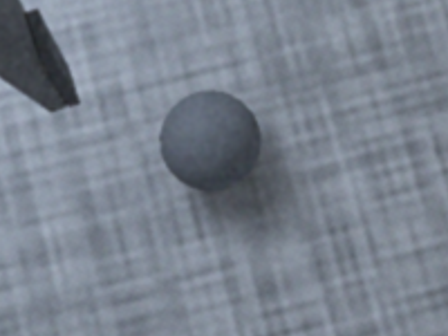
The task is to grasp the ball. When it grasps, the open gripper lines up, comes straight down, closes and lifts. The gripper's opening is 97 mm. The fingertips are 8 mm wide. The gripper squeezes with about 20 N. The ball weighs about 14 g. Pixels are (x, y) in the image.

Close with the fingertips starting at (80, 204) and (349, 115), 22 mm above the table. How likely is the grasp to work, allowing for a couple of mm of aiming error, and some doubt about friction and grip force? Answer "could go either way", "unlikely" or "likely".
could go either way
